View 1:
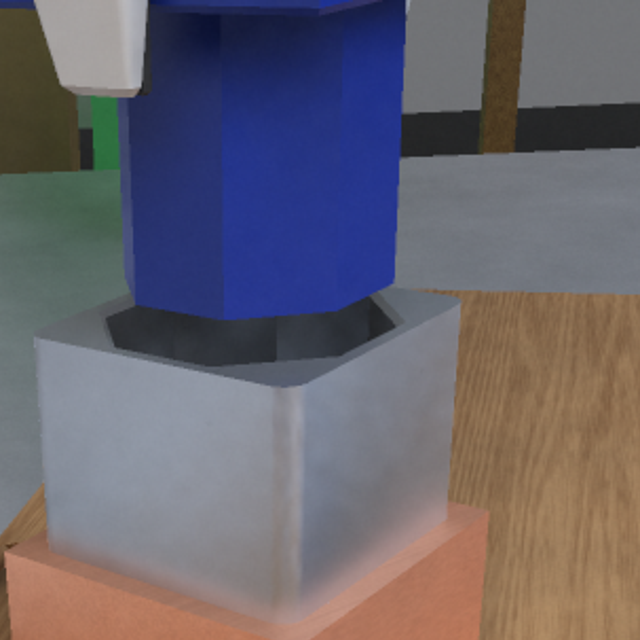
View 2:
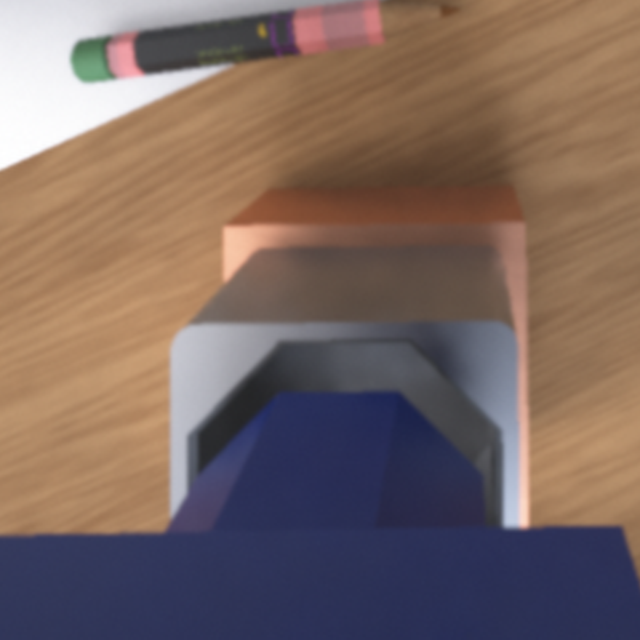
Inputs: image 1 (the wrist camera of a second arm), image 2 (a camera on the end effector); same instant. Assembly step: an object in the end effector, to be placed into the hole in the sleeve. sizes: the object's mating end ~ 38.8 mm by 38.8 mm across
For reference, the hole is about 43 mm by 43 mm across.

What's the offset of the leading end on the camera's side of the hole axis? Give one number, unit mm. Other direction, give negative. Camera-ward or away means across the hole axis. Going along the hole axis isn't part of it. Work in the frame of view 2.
-1
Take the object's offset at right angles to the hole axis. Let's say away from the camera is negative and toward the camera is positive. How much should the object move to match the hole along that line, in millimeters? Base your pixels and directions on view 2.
+1 mm
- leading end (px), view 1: [255, 279]
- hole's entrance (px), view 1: [247, 316]
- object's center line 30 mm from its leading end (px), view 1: [255, 73]
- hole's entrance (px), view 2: [345, 498]
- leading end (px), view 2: [339, 537]
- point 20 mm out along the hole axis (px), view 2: [318, 608]
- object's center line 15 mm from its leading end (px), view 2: [318, 627]
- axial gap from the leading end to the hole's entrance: 6 mm
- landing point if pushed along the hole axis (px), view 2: [346, 508]
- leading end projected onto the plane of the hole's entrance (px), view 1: [255, 317]
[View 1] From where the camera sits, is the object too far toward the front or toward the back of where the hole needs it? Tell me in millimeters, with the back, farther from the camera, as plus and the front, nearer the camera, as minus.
-1 mm
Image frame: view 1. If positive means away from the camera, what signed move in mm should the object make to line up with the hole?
+1 mm
